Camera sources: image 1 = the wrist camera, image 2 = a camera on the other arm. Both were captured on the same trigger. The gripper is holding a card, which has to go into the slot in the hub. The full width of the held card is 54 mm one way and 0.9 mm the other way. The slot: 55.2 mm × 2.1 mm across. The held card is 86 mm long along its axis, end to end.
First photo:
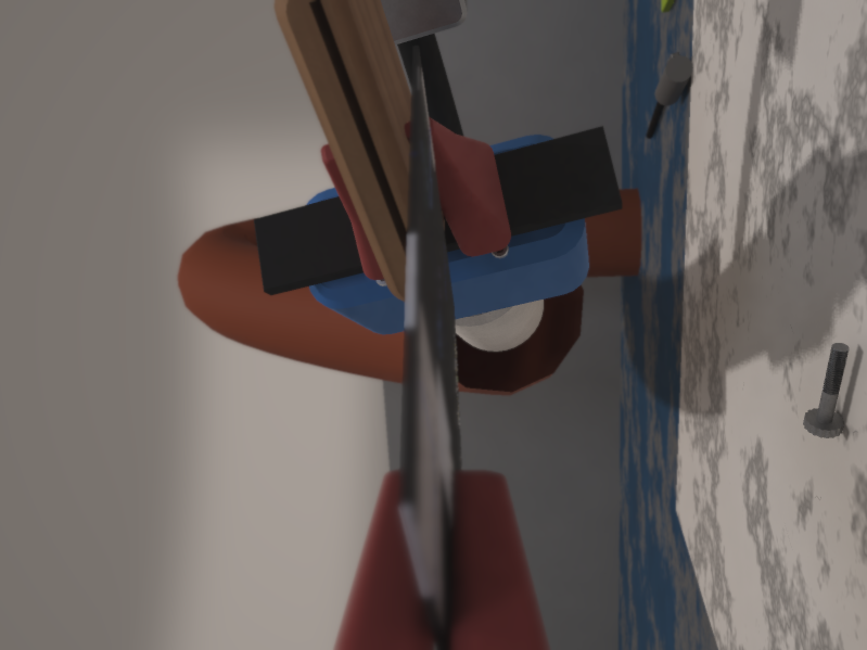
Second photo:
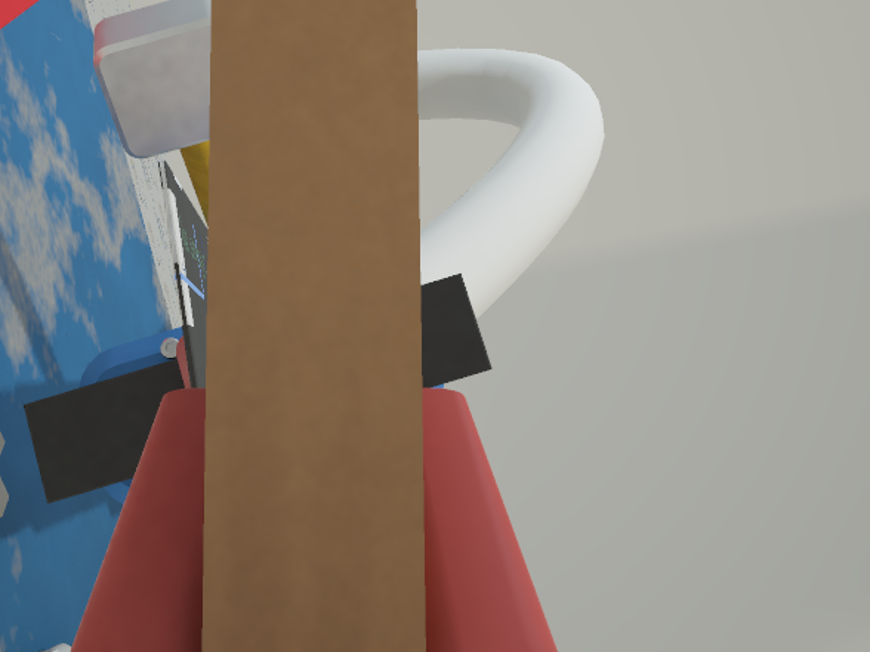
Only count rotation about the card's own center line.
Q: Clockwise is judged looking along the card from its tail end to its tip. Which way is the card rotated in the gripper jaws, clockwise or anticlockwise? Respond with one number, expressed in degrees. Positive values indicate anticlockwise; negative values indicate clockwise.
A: 7
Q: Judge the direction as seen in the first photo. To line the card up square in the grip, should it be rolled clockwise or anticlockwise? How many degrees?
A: 7° clockwise
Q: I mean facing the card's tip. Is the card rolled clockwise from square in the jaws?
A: Yes
